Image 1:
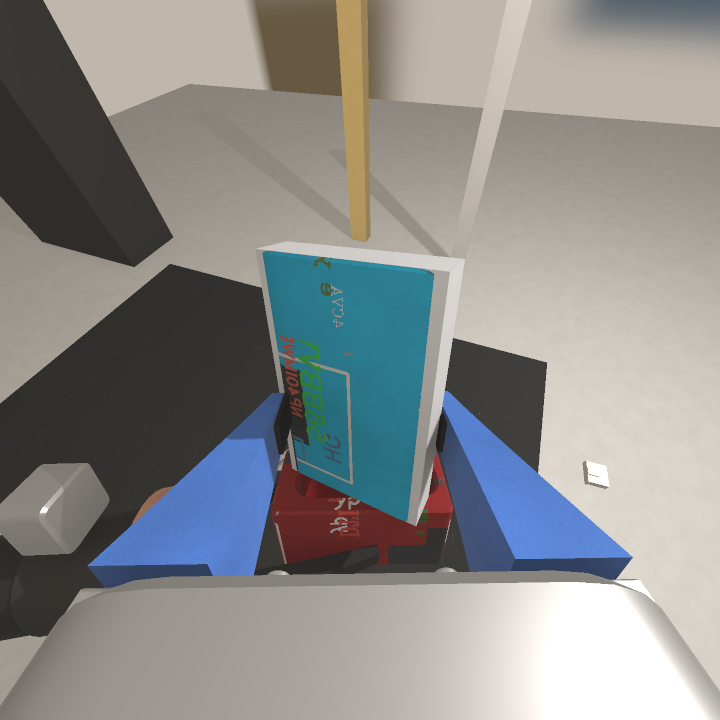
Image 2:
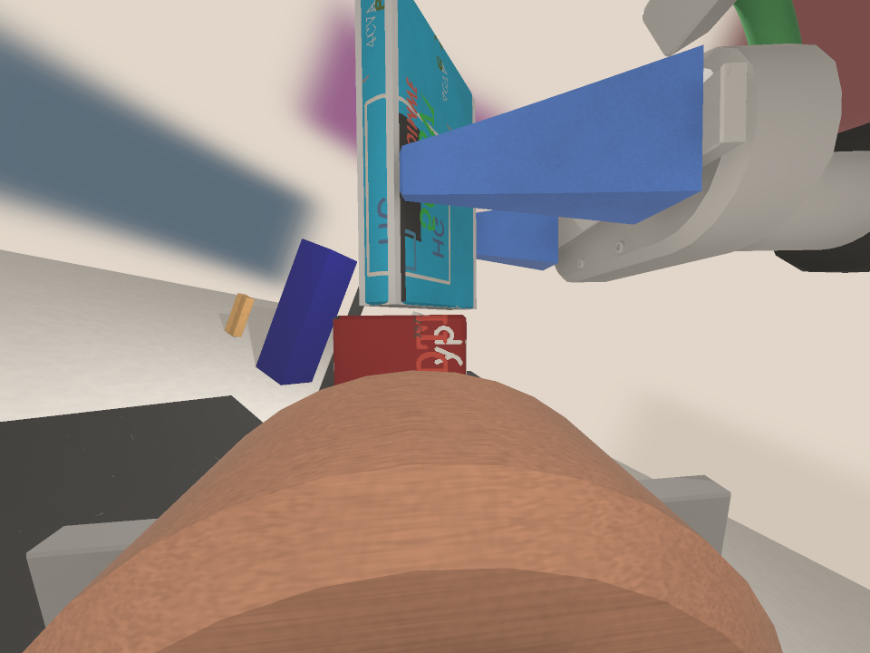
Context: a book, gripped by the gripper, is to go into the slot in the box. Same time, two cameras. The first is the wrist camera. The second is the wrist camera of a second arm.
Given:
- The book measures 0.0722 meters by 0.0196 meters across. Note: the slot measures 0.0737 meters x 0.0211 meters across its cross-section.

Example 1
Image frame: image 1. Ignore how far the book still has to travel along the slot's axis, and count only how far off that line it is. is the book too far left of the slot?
yes
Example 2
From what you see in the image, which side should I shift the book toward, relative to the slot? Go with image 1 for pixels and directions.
The right
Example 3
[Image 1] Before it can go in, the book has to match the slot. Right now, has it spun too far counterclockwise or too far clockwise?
clockwise
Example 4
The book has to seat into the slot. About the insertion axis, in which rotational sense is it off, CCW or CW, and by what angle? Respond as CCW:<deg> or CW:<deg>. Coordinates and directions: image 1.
CW:29
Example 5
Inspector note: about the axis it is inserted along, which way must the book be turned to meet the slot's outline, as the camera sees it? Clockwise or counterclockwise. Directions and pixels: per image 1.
counterclockwise
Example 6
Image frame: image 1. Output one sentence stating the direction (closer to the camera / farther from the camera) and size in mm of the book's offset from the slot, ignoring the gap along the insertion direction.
The book is 6 mm closer to the camera.
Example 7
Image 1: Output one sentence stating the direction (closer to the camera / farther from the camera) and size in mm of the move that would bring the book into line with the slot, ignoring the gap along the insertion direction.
Move it 6 mm farther from the camera.
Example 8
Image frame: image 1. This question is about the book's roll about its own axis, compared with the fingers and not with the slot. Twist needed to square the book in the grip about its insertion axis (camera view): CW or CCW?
CCW
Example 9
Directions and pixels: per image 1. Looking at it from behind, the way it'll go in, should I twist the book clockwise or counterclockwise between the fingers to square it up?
counterclockwise
